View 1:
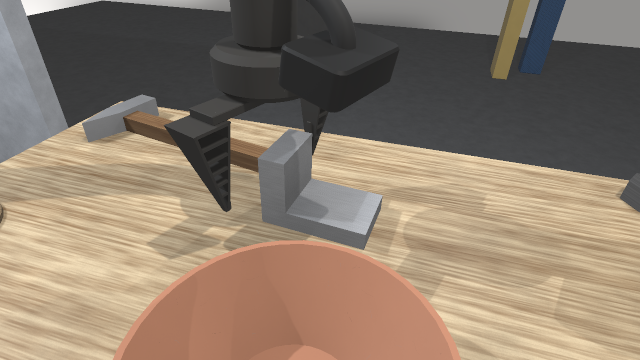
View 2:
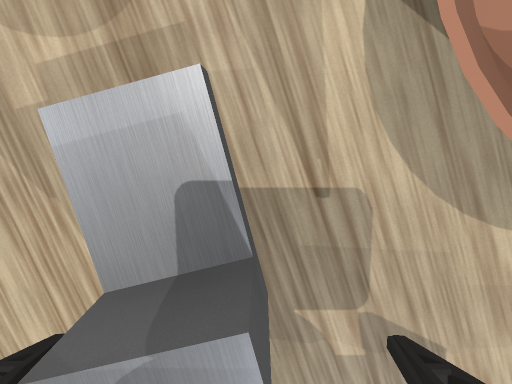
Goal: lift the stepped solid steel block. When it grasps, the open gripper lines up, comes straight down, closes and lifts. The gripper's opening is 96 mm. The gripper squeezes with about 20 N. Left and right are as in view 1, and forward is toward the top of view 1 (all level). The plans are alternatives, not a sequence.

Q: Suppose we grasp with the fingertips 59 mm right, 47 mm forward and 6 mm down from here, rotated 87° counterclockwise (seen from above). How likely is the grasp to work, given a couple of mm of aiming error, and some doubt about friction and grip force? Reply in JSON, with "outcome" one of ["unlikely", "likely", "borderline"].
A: {"outcome": "unlikely"}

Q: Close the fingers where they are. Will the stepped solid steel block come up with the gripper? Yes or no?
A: No

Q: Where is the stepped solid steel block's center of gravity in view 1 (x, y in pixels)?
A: (308, 192)

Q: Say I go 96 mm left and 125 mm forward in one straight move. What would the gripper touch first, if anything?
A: Nothing
